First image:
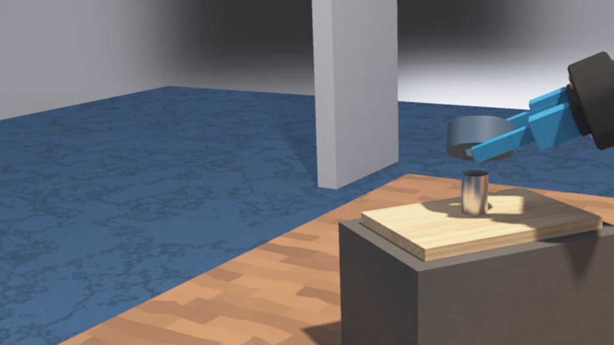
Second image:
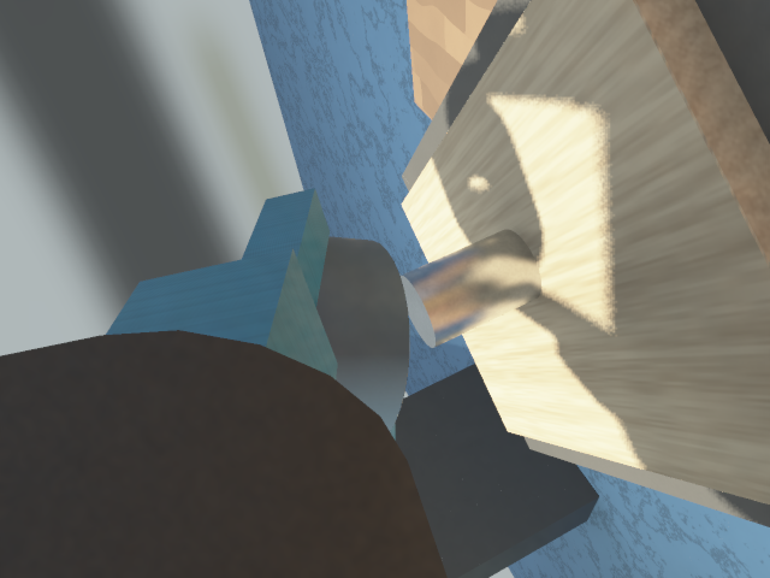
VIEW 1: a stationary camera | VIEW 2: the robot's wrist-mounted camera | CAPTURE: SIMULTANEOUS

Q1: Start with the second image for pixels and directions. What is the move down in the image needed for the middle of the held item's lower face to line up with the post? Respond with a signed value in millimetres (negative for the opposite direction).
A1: -1.5

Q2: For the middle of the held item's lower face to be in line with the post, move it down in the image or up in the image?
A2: Up

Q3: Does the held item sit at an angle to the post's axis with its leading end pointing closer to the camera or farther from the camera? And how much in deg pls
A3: 18.0° farther

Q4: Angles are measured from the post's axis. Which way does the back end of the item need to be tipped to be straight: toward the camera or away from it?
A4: The back end needs to be tipped away from the camera.

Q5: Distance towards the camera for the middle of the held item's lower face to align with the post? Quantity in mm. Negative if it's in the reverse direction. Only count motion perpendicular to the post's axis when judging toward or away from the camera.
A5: -3.0

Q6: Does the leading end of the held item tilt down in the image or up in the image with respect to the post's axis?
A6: Down
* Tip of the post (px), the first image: [474, 173]
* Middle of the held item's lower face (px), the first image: [479, 152]
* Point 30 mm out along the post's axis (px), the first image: [475, 135]
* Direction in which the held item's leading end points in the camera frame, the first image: [-0.08, 0.97, -0.25]
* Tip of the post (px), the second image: [416, 311]
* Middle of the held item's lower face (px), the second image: [362, 343]
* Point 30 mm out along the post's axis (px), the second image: [309, 361]
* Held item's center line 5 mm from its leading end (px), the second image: [343, 342]
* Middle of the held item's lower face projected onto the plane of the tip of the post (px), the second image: [421, 315]
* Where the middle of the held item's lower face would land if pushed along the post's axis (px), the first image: [479, 173]

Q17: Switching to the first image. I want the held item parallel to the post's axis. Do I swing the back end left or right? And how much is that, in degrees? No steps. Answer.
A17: 0.9° left

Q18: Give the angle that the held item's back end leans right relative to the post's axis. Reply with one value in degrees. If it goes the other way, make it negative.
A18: 0.9
